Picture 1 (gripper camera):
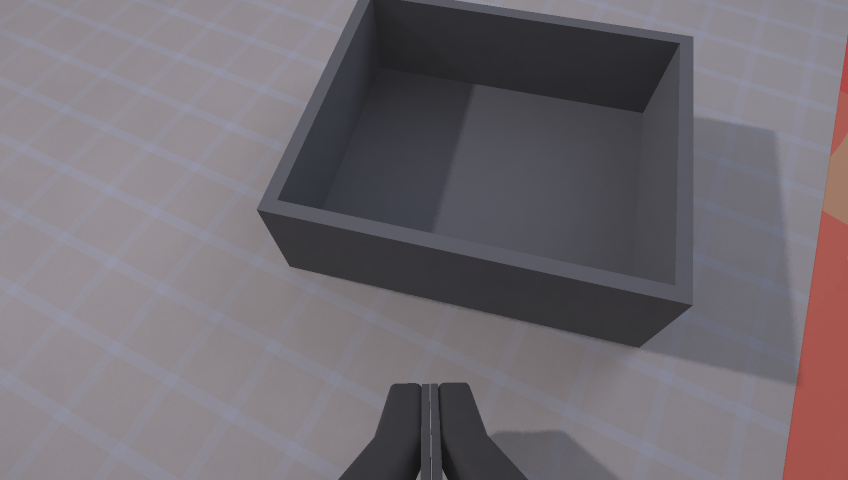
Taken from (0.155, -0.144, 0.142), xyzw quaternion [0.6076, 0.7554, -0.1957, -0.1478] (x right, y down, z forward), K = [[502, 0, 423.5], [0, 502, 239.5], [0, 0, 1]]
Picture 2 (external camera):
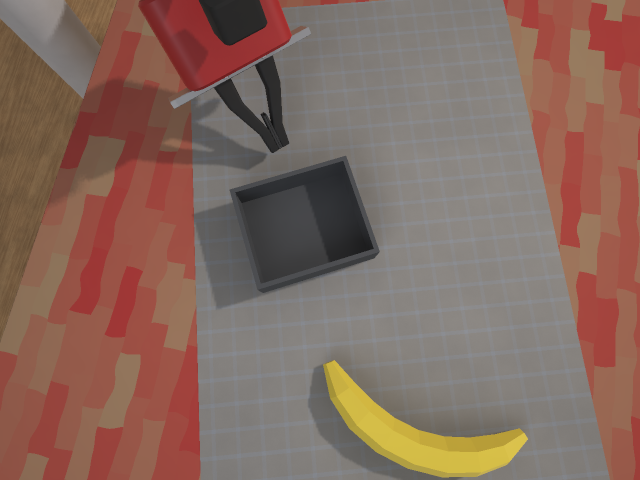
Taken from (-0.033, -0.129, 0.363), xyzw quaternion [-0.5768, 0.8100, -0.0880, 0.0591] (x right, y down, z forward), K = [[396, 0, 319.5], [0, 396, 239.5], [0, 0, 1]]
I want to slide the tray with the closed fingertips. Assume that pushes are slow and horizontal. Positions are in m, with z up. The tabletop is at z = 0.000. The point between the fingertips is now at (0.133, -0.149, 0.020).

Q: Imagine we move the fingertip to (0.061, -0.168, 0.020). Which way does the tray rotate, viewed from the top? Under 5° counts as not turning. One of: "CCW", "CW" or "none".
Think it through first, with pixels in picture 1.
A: The push goes from (430, 401) to (418, 151).
In picture 1, it goes mostly up.
The center of mass is at (488, 162). Projected to the push's height, it's at (491, 146).
The push's line passes left of the center of mass.
Pushing up, left of the center of mass, turns it clockwise.
Answer: CW

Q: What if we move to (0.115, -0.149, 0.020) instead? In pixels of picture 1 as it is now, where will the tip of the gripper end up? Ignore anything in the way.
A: (444, 332)

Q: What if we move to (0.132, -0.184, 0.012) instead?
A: (297, 372)

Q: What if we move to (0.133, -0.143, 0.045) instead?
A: (459, 381)

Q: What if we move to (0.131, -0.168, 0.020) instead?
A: (356, 376)

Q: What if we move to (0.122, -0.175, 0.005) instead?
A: (347, 351)
